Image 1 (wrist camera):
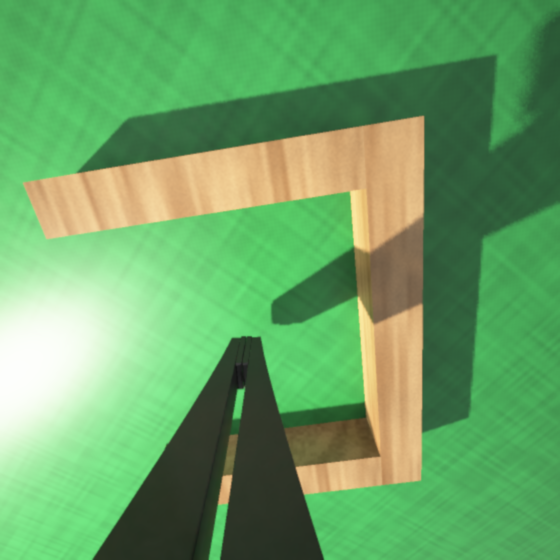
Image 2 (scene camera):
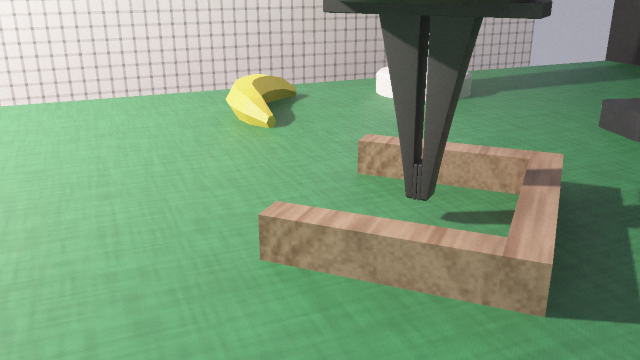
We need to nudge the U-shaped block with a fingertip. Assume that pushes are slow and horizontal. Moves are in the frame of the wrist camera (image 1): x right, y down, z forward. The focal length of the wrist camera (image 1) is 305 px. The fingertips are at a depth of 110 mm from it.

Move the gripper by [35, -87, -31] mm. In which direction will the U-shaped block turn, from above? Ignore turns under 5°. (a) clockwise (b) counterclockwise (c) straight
a

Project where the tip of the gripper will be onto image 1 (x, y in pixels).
[372, 36]

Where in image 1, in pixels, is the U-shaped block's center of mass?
[302, 339]

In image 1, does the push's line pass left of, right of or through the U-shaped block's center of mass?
Left of it
